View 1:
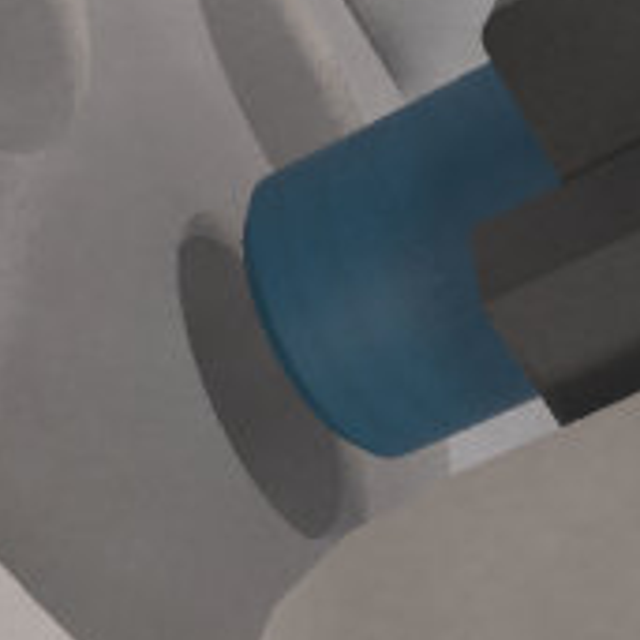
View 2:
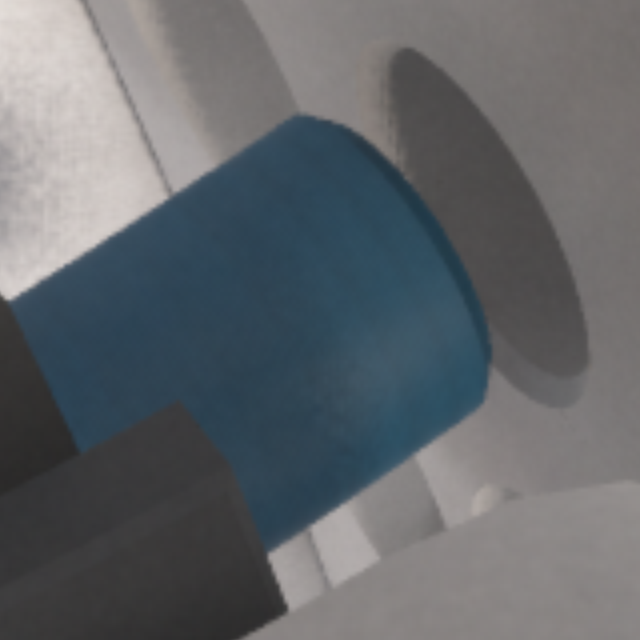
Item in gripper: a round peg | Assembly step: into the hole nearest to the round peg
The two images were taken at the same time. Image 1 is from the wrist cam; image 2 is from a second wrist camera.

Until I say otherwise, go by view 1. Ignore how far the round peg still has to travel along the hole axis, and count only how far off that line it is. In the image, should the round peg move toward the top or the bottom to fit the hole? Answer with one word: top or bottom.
bottom

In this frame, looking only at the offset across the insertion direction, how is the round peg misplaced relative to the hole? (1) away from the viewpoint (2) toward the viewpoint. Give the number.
1

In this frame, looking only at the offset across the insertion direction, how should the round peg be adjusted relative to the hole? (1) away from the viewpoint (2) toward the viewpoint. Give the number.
2

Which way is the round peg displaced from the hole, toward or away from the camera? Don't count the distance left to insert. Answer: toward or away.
away

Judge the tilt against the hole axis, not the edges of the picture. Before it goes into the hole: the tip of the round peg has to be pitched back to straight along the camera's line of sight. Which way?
Toward the lens
